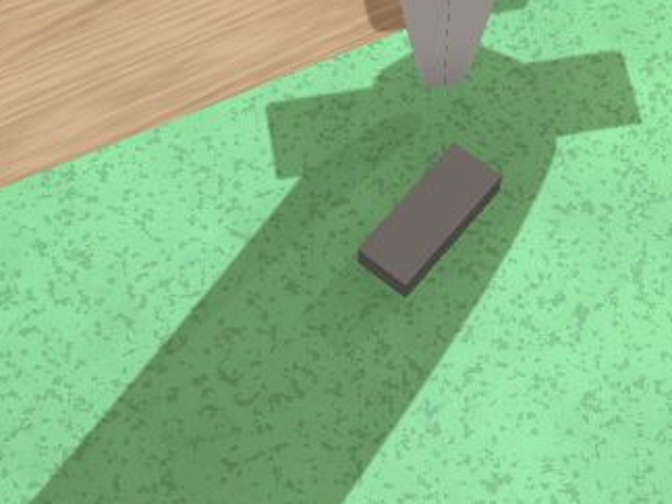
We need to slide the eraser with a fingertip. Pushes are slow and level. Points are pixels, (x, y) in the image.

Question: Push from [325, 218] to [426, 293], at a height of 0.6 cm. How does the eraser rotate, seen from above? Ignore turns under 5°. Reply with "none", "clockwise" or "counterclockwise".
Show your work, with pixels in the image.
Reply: In the image, it goes mostly right.
The center of mass is at [430, 219].
The push's line passes below the center of mass.
Pushing right, below the center of mass, turns it counterclockwise.
Answer: counterclockwise
